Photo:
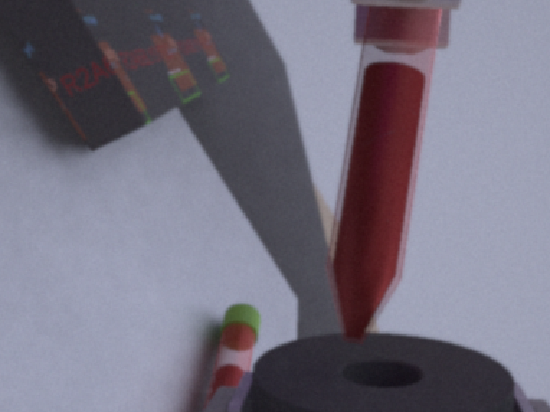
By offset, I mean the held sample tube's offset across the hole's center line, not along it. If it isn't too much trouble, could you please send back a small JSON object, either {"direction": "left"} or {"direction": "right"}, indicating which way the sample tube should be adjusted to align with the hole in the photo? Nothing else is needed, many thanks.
{"direction": "right"}
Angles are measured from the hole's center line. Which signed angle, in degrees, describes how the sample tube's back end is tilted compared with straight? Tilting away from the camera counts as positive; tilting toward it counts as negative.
+14°
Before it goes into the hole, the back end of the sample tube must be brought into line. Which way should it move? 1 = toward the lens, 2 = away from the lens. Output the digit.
1
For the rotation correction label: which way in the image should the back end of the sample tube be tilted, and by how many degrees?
Left, 6°
